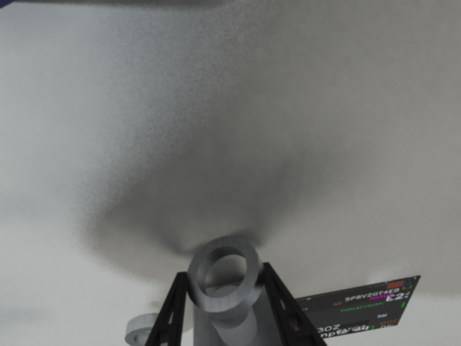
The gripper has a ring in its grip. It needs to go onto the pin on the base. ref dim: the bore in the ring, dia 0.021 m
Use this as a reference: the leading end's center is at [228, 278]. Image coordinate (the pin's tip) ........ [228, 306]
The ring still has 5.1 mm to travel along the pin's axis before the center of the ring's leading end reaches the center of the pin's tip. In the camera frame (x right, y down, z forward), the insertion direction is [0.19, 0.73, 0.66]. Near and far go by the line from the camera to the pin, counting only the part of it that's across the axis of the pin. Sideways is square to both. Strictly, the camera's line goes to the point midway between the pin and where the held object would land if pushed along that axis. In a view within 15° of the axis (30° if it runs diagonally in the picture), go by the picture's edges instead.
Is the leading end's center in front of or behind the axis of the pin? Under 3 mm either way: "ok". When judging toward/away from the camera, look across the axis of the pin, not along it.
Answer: behind
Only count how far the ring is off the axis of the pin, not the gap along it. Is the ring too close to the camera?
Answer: No.
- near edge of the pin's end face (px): [237, 326]
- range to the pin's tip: 12.9 cm
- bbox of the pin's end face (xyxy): [207, 285, 250, 329]
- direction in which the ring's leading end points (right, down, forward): [0.38, 0.66, 0.65]
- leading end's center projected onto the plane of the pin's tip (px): [230, 284]
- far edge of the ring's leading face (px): [216, 250]
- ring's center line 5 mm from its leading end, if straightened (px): [225, 272]
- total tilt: 12°
